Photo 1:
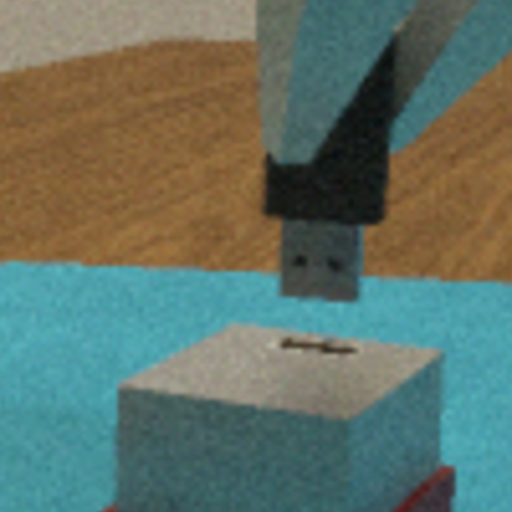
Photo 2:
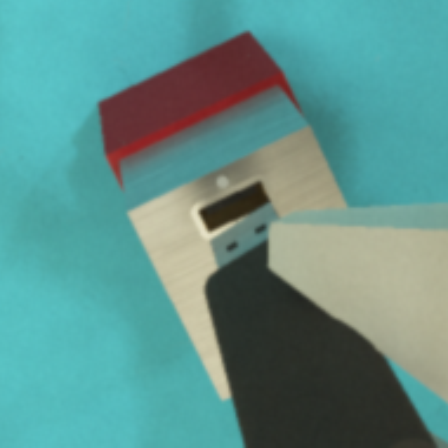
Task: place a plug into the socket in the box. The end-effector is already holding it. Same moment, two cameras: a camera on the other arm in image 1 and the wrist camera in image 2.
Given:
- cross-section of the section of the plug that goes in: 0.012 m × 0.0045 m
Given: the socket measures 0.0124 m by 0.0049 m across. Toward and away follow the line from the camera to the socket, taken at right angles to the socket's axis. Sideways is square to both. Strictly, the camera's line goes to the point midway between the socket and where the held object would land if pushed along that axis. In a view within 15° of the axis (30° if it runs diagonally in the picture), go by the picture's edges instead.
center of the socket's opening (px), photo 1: x=316, y=347
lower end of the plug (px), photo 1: x=319, y=298
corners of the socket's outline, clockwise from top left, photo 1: x=273, y=345, x=285, y=338, x=360, y=348, x=349, y=356
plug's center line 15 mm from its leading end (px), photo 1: x=324, y=199
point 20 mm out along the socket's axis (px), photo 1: x=320, y=218
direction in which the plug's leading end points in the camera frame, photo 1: [-0.05, 0.99, 0.16]
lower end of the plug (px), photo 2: x=246, y=231
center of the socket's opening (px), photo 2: x=234, y=206
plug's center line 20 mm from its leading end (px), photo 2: x=276, y=304
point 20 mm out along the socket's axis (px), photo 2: x=266, y=279
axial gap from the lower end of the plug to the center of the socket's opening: 8 mm
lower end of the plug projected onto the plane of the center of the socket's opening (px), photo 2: x=235, y=206
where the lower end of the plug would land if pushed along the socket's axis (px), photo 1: x=317, y=347
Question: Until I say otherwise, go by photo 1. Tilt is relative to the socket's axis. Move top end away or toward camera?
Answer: toward
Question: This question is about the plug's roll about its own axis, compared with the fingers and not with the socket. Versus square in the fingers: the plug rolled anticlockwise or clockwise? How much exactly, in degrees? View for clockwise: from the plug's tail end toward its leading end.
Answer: 31 degrees anticlockwise
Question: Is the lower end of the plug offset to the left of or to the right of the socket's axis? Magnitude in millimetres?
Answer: 0 mm
